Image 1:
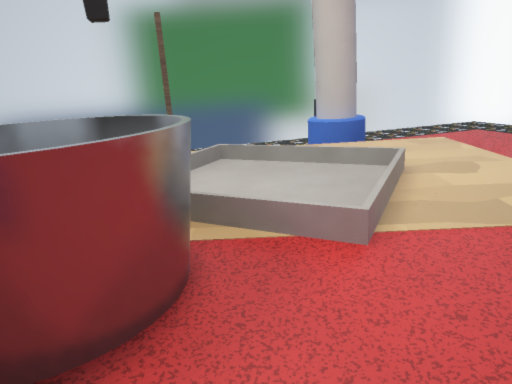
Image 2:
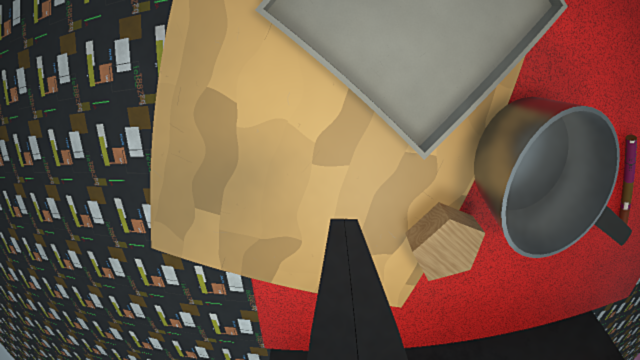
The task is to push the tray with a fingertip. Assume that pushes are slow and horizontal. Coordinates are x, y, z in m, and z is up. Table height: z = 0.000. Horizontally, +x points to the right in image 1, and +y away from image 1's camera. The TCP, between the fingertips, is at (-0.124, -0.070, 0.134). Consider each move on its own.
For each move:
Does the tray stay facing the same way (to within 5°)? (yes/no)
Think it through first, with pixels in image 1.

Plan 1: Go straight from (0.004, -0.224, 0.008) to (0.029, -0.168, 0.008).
Center of mass: (265, 181)
Path: (273, 232) to (309, 196)
Looking along the push, its line passes 0.048 m right of the center of mass.
Pushing on the right turns it counterclockwise.
Answer: no

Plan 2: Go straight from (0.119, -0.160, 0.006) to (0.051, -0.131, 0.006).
Center of mass: (265, 181)
Path: (443, 186) to (332, 181)
The line of the push goes through the center of mass.
That leaves almost no lever to turn it.
Answer: yes

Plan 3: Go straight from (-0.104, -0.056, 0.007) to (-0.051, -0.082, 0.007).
Center of mass: (265, 181)
Path: (150, 171) to (202, 174)
Looking along the push, its line passes 0.002 m left of the center of mass.
That leaves almost no lever to turn it.
Answer: yes
